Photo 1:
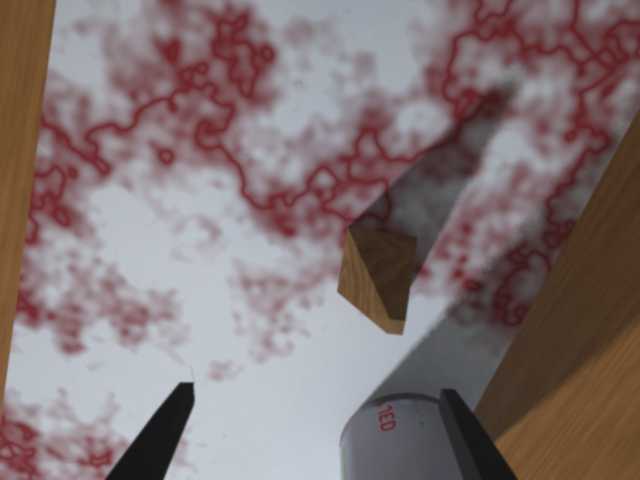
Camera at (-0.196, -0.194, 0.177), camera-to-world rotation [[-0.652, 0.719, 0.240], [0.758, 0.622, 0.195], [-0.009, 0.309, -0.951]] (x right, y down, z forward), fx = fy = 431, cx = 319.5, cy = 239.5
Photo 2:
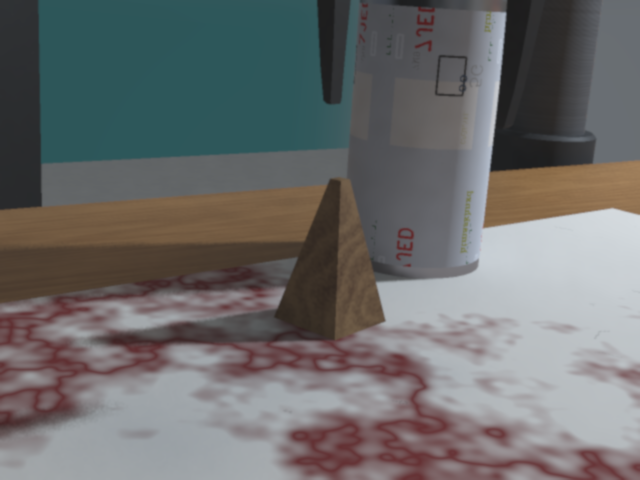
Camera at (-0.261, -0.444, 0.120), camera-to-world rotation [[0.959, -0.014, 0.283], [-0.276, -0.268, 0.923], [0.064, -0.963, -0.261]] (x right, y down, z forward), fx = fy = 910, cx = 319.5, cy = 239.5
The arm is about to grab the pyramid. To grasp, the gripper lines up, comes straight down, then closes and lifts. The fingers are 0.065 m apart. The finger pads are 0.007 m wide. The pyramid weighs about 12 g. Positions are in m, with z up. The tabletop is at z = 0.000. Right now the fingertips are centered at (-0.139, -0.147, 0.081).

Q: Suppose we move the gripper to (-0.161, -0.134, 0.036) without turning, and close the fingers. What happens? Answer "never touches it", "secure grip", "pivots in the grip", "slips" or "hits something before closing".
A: secure grip

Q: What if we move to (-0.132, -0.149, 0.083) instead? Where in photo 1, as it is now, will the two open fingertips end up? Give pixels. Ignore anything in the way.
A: (169, 410) and (417, 416)

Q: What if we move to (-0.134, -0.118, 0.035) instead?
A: (284, 366) and (455, 370)

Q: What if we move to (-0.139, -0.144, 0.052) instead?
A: (226, 340) and (423, 345)

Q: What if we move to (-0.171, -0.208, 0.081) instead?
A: (54, 144) and (350, 151)

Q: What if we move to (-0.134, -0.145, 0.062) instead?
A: (207, 366) and (416, 371)

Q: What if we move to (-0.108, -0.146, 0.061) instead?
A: (160, 412) and (359, 417)
